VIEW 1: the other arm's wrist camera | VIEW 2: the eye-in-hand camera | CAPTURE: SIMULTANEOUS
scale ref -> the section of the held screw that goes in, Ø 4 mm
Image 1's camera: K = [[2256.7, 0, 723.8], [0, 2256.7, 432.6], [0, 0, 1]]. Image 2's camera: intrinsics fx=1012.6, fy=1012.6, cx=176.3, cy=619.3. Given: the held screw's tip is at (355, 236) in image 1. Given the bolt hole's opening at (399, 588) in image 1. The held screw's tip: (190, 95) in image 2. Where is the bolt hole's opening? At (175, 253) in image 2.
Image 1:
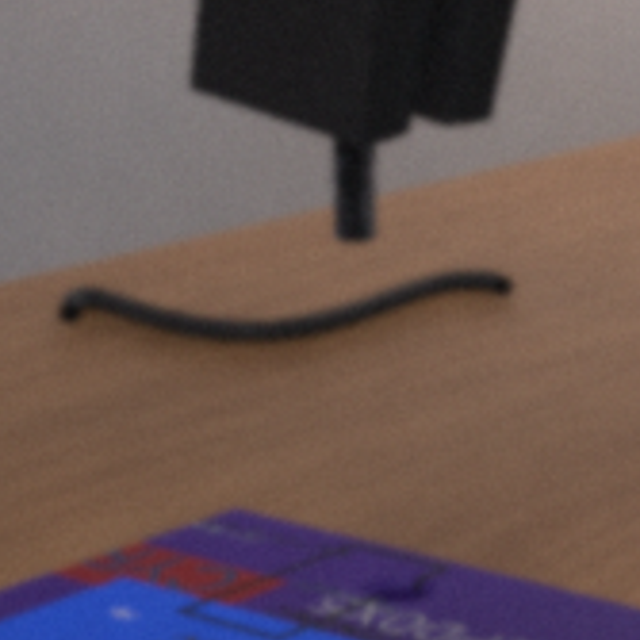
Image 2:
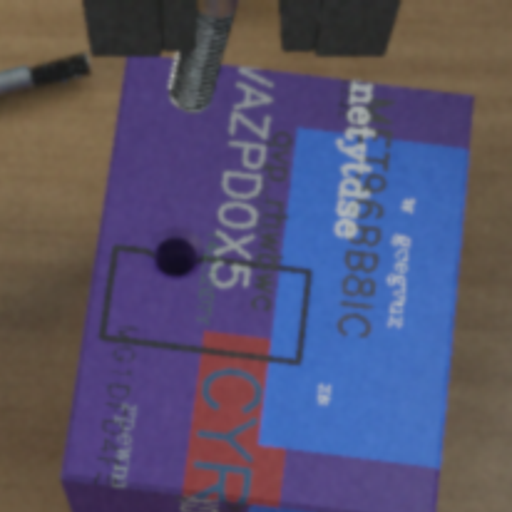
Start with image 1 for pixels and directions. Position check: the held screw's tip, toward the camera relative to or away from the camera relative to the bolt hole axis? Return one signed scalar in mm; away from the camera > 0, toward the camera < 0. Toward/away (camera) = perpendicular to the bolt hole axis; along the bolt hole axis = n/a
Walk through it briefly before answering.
Image 1: lower end at (355, 236), bolt hole at (399, 588)
Image 2: lower end at (190, 95), bolt hole at (175, 253)
Let g be the gap along the axis, d the offset away from image 1's camera, and s the offset to the right in image 1
s ≈ -3.6 mm
In image 1 it looks 31.5 mm out along the axis: 0.94 g + 0.34 d = 31.5
In image 2 it looks 1.1 mm across the axis (right is positive): -0.83 d - 0.55 s = 1.1
Solving: g = 33.1 mm, d = 1.1 mm
Answer: 1.1

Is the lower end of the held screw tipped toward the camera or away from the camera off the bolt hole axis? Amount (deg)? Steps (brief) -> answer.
If it were straight, the held screw would be seen about 79° from end-on
It's seen about 68° from end-on
Its top leans 79 - 68 = 11° toward the camera, so its lower end points away from the camera
Answer: away, 11 degrees

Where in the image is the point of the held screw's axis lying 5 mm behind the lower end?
(354, 183)

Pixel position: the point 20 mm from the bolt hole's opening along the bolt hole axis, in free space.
(398, 380)

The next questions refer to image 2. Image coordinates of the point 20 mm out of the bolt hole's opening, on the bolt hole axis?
(177, 149)

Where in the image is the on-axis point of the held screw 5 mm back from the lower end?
(201, 49)

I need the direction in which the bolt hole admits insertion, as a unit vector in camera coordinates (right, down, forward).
[-0.01, 0.16, 0.99]

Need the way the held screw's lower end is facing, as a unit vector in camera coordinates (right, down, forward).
[-0.17, 0.26, 0.95]

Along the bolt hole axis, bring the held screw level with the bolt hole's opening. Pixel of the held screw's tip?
(184, 281)

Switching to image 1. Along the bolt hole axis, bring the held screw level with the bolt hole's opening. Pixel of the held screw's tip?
(360, 585)

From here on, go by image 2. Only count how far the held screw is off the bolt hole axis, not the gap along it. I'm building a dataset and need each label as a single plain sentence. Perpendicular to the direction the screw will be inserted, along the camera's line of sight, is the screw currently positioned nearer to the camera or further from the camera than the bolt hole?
It is positioned nearer to the camera.

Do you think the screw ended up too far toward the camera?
Yes
